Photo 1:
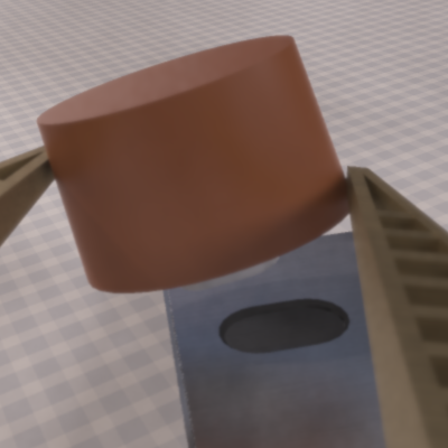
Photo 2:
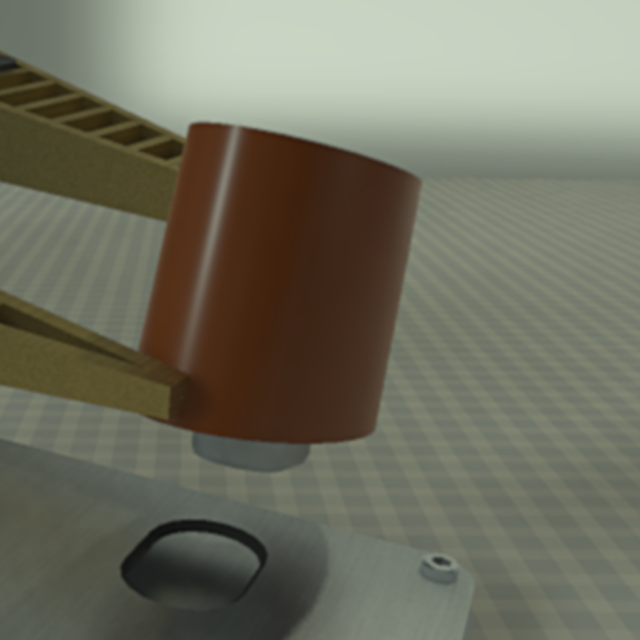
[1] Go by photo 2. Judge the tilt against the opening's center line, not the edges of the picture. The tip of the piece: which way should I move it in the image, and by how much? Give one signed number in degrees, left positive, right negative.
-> -2.8°
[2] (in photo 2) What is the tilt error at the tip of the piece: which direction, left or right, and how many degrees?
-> Left, 2.8°
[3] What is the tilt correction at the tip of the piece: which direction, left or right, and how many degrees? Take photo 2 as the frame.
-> Right, 2.8°
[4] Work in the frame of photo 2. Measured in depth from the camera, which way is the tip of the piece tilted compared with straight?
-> Toward the camera
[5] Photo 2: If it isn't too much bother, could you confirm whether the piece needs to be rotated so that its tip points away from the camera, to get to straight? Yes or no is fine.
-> Yes
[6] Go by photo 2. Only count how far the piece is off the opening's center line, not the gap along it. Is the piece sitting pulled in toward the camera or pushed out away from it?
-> Pushed out away from the camera, 8.8 mm.
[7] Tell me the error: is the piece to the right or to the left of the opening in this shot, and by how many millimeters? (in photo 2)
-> To the right, 5.4 millimeters
